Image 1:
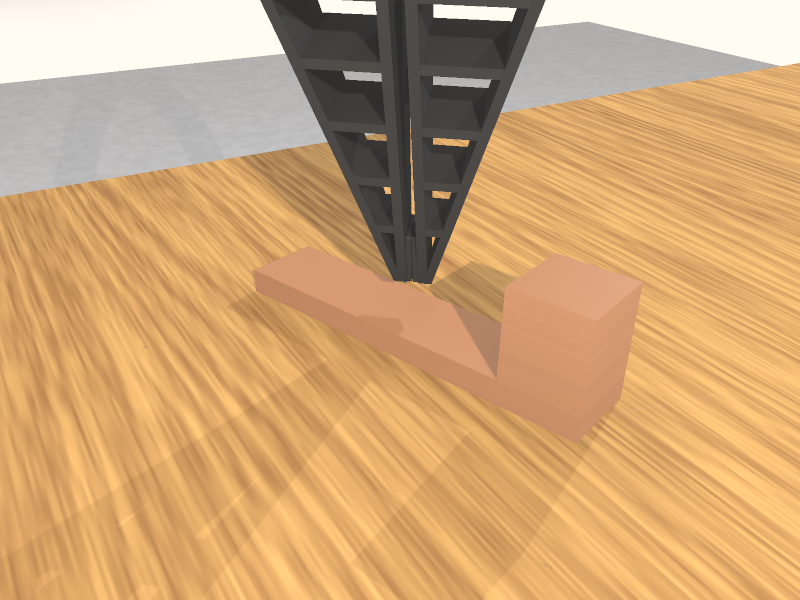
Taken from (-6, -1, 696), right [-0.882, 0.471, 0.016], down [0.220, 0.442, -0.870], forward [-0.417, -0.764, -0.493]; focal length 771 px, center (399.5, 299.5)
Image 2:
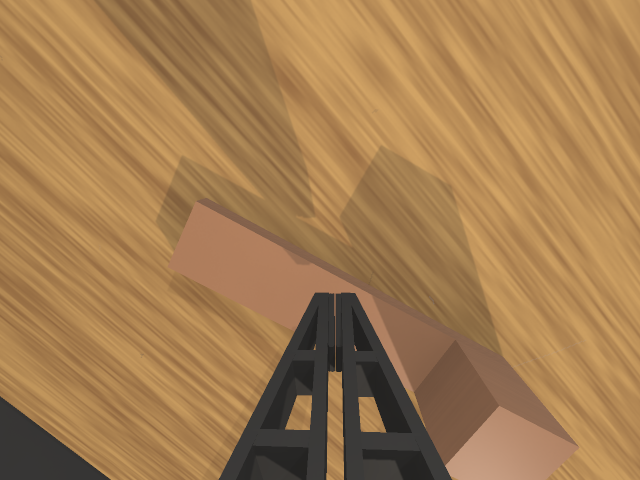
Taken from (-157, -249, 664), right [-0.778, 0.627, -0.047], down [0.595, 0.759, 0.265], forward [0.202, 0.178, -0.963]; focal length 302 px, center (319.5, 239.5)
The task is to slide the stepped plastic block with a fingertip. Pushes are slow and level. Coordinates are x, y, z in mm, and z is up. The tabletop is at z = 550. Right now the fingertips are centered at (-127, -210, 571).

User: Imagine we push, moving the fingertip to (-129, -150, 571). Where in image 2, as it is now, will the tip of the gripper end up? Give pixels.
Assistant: (439, 417)

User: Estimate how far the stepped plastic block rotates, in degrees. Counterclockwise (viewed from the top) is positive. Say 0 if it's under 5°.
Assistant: 0

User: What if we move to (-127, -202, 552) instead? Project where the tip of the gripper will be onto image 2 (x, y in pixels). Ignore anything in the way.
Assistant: (348, 299)
